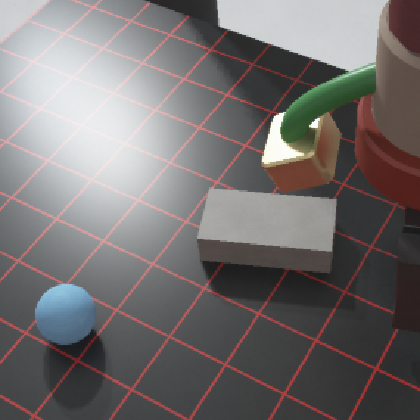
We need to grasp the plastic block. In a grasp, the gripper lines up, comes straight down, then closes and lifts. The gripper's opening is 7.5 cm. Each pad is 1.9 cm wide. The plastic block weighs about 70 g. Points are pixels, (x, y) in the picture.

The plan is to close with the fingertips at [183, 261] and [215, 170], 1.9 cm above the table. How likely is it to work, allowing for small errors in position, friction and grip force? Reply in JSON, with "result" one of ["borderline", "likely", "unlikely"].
{"result": "borderline"}
